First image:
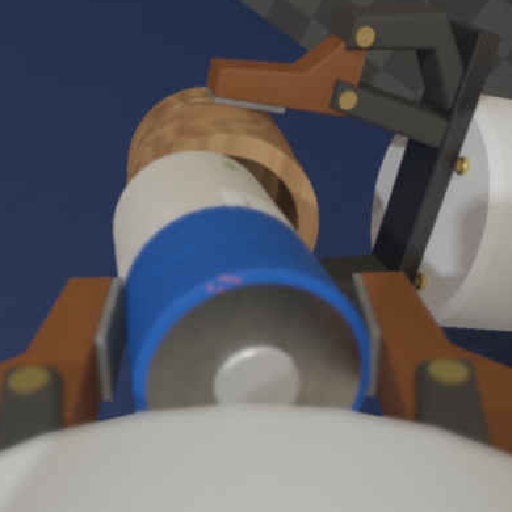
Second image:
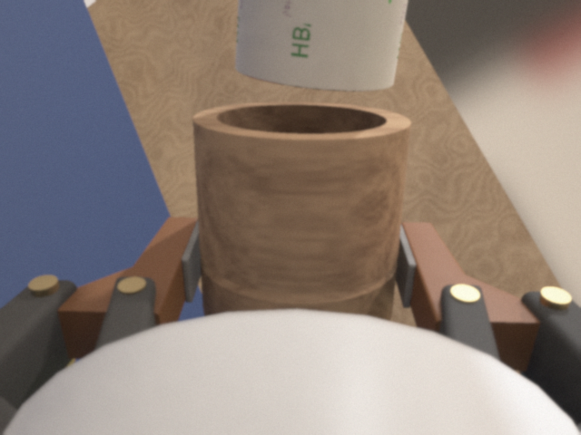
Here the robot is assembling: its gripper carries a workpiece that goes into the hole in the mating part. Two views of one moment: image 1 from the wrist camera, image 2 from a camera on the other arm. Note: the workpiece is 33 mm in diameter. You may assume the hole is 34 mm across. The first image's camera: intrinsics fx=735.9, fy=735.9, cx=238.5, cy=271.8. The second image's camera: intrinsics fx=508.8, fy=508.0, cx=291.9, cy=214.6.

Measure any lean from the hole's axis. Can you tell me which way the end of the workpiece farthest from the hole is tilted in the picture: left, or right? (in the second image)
Right

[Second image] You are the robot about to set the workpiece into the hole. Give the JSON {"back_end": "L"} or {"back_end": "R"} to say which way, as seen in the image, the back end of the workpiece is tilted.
{"back_end": "R"}

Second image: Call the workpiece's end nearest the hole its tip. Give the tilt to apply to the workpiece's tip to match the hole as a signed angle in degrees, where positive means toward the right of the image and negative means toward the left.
+5°

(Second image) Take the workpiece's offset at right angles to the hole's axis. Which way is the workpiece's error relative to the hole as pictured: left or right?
Right

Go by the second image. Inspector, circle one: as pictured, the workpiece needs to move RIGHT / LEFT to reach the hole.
Left

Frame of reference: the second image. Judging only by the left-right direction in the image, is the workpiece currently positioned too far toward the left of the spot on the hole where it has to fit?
No

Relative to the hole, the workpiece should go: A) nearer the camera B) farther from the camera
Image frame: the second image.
A

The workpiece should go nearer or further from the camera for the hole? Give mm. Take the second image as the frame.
Nearer, 8 mm.

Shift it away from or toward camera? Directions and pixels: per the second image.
Toward

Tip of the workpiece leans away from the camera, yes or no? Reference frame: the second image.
Yes

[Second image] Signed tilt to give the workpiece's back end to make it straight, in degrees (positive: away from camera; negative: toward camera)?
+4°

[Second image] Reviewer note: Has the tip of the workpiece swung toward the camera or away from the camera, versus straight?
The tip has swung 4° away from the camera.
